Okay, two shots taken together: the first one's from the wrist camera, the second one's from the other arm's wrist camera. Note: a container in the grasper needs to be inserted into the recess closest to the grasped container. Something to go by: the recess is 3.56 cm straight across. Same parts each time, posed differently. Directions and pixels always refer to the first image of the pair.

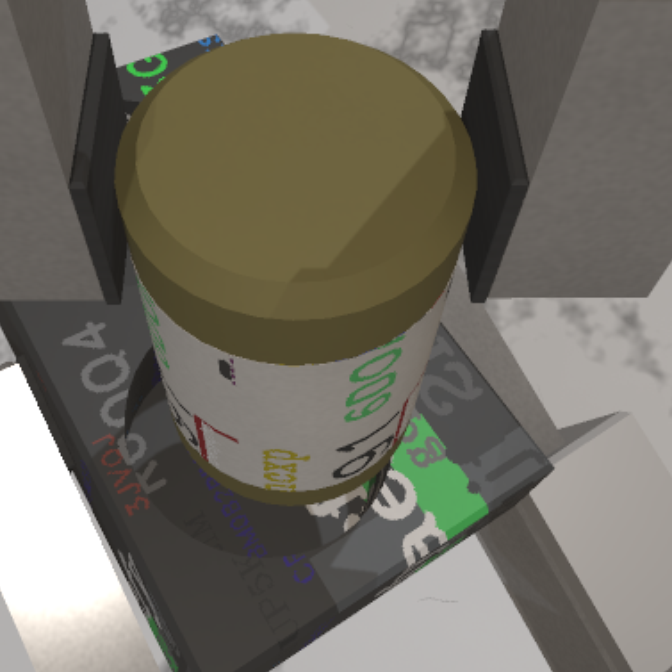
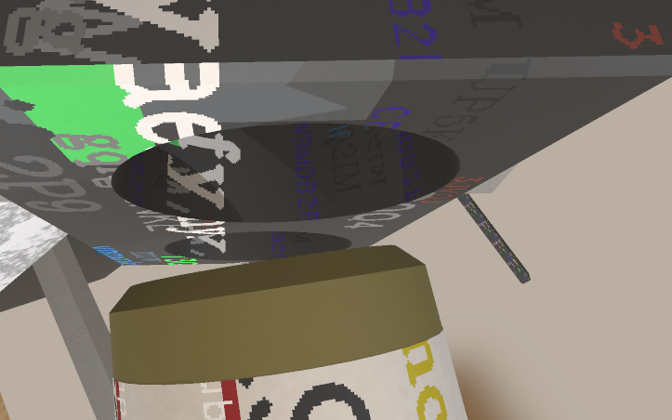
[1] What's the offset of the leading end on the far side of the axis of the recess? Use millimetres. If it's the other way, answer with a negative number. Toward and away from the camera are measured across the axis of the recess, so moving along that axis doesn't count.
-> 1.0
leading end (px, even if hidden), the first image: [290, 390]
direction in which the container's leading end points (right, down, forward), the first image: [0.01, 0.58, 0.82]
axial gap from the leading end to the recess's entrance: 8.4 mm

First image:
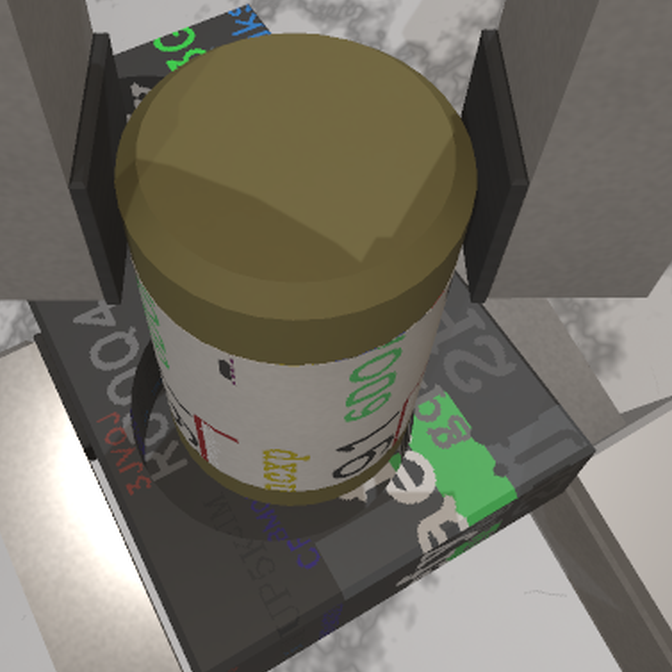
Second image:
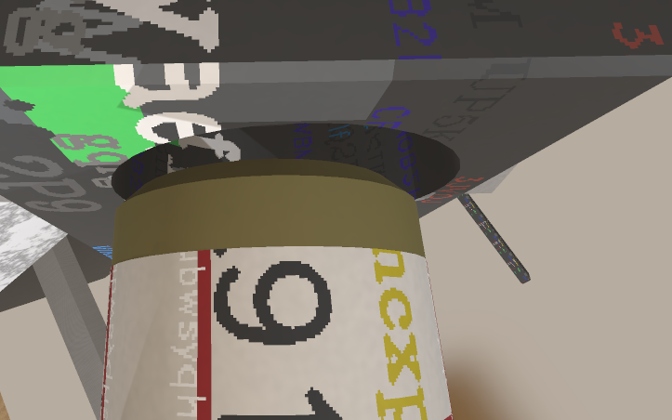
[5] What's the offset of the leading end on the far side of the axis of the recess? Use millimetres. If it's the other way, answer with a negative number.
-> 0.1
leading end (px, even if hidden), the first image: [290, 390]
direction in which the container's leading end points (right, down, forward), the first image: [0.01, 0.58, 0.82]
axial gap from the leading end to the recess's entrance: 1.4 mm

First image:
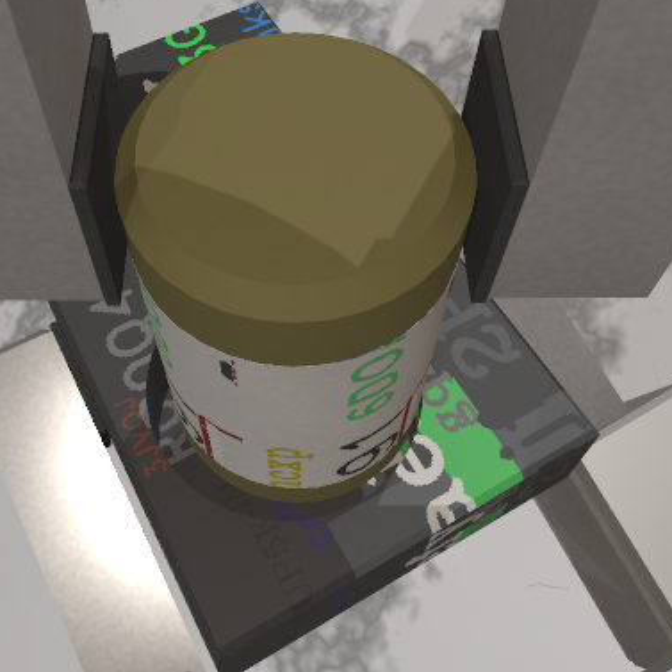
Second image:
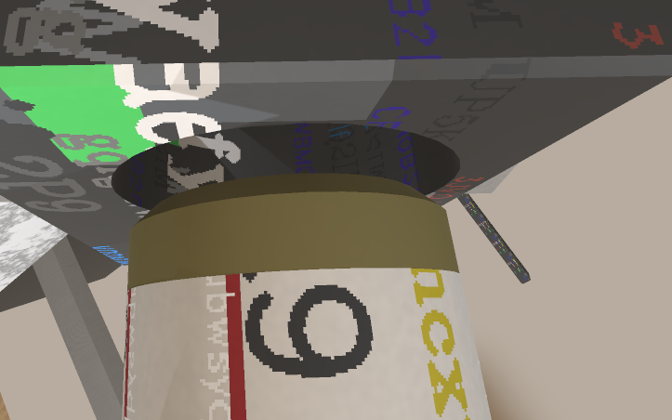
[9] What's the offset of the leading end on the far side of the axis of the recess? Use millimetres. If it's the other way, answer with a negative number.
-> -2.2
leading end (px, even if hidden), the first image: [296, 386]
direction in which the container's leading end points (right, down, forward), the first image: [0.03, 0.57, 0.82]
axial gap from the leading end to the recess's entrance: 3.2 mm
